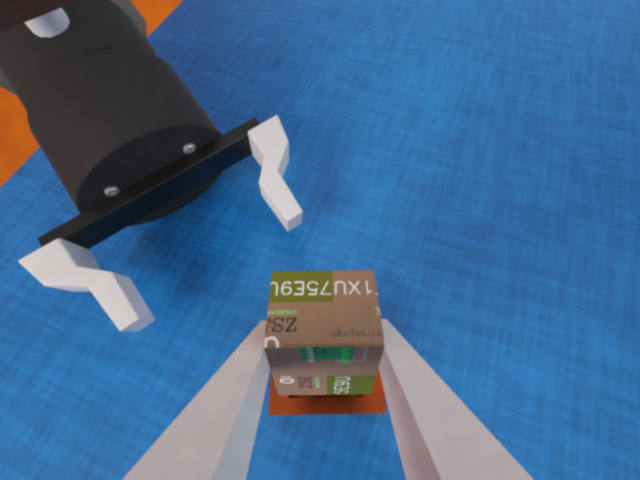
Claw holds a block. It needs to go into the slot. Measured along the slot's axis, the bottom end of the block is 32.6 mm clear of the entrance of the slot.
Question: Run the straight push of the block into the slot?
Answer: Not yet. Swing the block's tail end 15.0° toward the bottom of the picture, pivoting on its leading end. Shift the block 2 mm toward the top of the picture. Then push it straight in.

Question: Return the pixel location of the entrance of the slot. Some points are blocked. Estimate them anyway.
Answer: (325, 365)

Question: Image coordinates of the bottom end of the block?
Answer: (324, 359)

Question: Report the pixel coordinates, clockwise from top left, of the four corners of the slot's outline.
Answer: (290, 337), (359, 335), (363, 396), (288, 398)

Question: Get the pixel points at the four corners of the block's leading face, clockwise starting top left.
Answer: (284, 330), (363, 329), (369, 392), (280, 394)

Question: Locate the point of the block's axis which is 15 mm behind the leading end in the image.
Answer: (324, 334)

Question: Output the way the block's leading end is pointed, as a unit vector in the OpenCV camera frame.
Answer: [0.00, 0.68, 0.73]

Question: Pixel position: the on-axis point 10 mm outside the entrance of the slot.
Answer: (324, 362)

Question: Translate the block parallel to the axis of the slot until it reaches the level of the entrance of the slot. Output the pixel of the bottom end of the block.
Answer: (327, 372)

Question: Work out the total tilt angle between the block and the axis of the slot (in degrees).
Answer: 15.0
